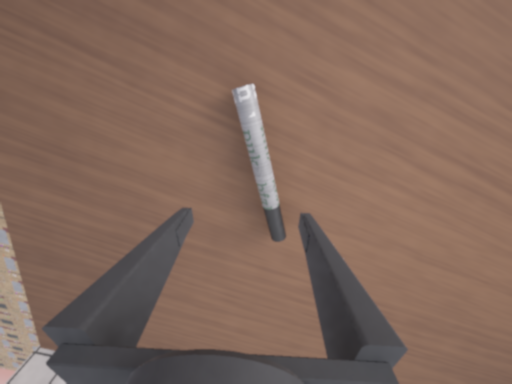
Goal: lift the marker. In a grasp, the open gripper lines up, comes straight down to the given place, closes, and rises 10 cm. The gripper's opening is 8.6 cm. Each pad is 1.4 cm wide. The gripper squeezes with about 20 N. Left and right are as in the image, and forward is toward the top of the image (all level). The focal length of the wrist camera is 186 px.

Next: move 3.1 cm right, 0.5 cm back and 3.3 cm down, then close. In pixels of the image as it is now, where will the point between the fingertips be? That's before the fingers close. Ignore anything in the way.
[280, 202]

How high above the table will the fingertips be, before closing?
0.3 cm

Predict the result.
It's held firmly, and lifts cleanly.

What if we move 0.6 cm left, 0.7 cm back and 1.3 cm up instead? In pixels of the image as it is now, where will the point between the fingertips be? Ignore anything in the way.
[236, 234]

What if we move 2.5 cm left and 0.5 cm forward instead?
[215, 211]
